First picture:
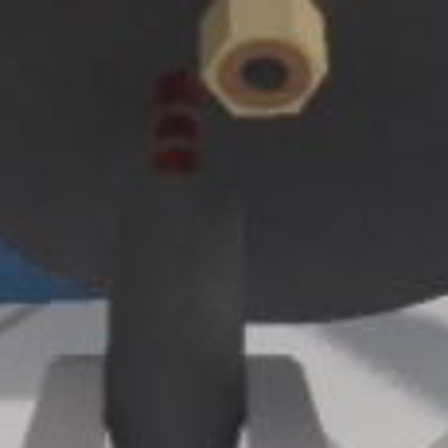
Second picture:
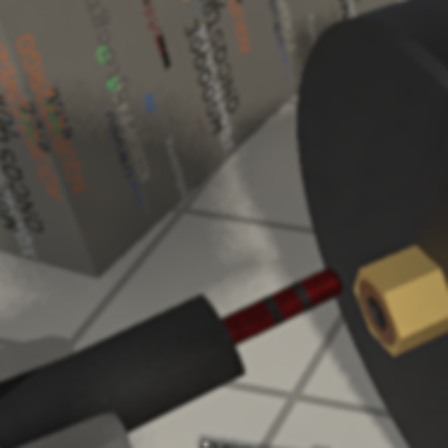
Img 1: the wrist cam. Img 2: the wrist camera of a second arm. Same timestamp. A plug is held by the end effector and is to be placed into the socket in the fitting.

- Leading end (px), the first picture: [178, 80]
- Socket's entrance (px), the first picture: [264, 74]
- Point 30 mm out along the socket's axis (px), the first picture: [281, 368]
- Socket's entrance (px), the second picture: [377, 313]
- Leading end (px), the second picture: [338, 279]
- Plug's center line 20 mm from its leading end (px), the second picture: [171, 359]
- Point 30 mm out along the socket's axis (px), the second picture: [110, 432]
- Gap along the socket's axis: 0.9 mm
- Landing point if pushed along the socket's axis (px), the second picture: [345, 276]
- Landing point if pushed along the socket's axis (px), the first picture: [178, 73]
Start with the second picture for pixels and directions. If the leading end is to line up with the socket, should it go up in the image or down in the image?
Down
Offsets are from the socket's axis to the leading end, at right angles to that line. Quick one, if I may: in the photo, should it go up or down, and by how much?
Down, 5.1 mm
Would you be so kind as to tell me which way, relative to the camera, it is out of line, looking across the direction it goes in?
Away from the camera
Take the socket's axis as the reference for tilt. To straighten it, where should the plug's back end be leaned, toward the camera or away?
It should be leaned toward the camera.
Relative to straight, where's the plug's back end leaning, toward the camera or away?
It's leaning away from the camera.
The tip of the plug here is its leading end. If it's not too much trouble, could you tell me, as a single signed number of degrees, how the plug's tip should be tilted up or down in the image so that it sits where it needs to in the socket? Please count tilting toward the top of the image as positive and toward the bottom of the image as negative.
-3°
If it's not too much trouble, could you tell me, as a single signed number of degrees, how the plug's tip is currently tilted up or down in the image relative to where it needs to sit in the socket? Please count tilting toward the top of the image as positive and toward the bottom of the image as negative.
+3°
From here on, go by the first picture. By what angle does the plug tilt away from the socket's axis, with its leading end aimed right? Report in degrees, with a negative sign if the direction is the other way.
+1
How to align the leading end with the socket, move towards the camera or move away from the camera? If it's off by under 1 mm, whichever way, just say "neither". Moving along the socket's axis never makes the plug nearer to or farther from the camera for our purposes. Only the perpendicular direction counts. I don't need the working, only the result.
neither
